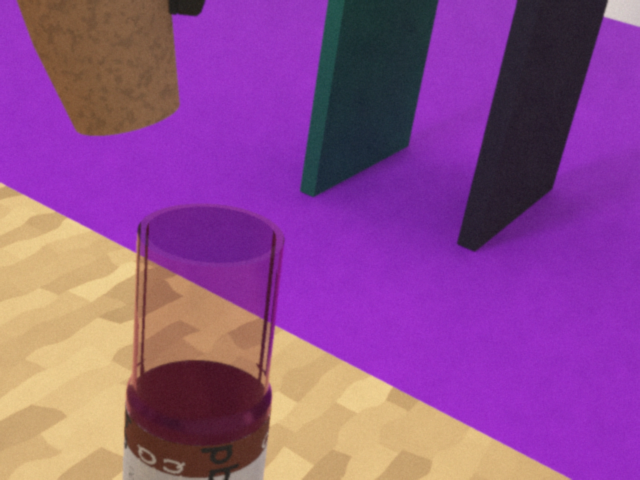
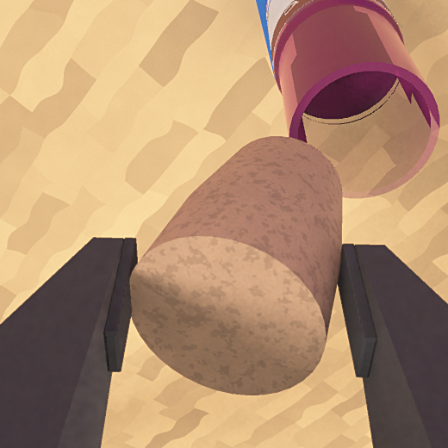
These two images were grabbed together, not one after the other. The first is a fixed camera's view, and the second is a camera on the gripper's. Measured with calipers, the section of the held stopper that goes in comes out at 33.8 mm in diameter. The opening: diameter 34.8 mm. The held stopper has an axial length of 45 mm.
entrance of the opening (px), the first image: (211, 233)
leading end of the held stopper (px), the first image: (127, 115)
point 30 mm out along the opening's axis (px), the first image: (219, 126)
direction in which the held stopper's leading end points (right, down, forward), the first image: [0.17, 0.88, 0.45]
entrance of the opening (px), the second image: (363, 134)
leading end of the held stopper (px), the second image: (282, 190)
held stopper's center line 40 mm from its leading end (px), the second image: (231, 302)
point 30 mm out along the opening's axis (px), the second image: (384, 194)
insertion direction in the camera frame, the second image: [0.00, -0.60, 0.80]
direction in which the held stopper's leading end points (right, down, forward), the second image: [0.28, -0.58, 0.77]
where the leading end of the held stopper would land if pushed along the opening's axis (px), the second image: (275, 129)
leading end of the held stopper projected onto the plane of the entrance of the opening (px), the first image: (124, 225)
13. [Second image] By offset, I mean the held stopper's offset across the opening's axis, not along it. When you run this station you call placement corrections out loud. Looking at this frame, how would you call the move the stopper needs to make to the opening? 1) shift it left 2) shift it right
2
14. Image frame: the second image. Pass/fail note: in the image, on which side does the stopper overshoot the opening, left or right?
Left
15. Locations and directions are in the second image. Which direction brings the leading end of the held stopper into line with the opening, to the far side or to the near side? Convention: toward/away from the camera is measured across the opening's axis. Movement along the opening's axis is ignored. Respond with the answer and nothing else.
far side
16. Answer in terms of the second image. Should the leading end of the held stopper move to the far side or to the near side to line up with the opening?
far side
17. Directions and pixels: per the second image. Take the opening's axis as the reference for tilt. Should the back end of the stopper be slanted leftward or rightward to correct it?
It should be slanted rightward.
